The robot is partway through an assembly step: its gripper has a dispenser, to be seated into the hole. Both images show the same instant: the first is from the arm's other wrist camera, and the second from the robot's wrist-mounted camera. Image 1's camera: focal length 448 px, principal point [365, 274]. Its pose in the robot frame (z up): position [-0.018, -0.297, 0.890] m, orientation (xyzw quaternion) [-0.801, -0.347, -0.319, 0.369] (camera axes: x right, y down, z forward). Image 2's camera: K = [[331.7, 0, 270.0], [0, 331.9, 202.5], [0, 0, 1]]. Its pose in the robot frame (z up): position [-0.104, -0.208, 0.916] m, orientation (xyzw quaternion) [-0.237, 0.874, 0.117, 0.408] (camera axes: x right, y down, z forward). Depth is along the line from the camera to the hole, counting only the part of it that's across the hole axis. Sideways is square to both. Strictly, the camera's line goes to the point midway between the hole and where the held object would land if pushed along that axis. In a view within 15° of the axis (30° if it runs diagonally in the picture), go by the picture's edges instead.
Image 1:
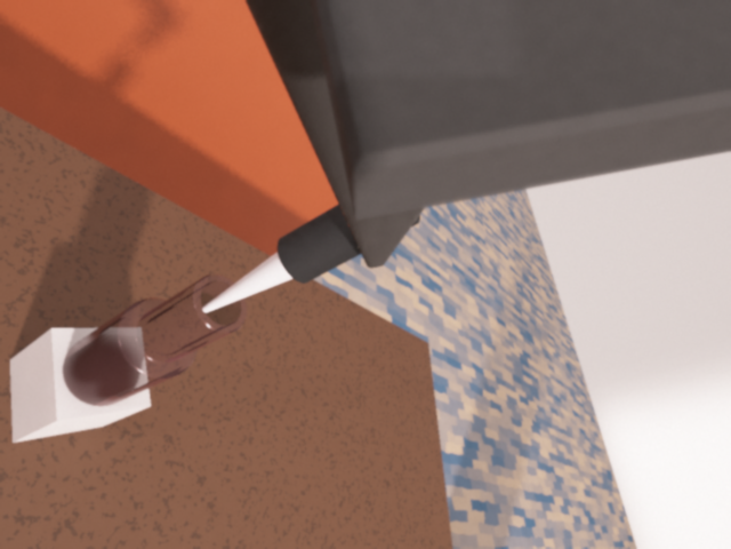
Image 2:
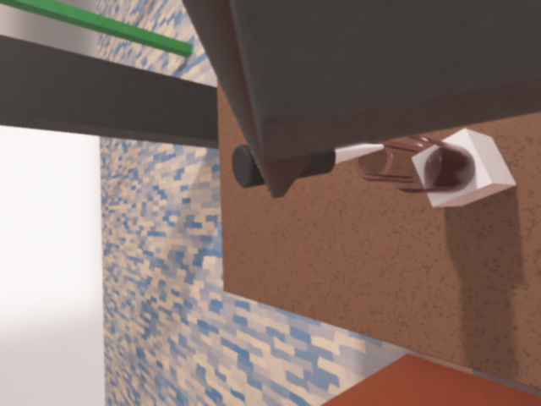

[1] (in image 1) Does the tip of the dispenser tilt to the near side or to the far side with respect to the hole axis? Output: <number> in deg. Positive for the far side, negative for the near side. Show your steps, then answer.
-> If it were straight, the dispenser would be seen about 39° from end-on
It's seen about 52° from end-on
Its tail end leans 52 - 39 = 13° to the far side, so its tip points to the near side
So: -13
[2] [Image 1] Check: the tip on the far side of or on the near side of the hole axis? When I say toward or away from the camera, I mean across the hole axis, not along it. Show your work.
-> Image 1: tip at [204, 309], hole at [221, 302]
Image 2: tip at [382, 146], hole at [372, 159]
Let g be the gap along the axis, d the offset away from image 1's camera, and s the offset downward in image 1
s ≈ -0.9 mm
In image 1 it looks -6.8 mm out along the axis: 0.66 g + 0.75 d = -6.8
In image 2 it looks -7.8 mm across the axis (down is positive): 0.87 d - 0.49 s = -7.8
Solving: g = 0.5 mm, d = -9.5 mm
So: Near side
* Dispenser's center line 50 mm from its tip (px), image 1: [307, 252]
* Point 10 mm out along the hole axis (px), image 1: [236, 294]
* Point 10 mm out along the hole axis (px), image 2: [362, 158]
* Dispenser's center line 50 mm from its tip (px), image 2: [314, 156]
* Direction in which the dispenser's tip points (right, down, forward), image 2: [0.85, -0.18, 0.50]
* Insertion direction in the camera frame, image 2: [0.77, -0.01, 0.64]
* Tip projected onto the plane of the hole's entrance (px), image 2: [382, 146]
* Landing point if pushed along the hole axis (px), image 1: [204, 310]
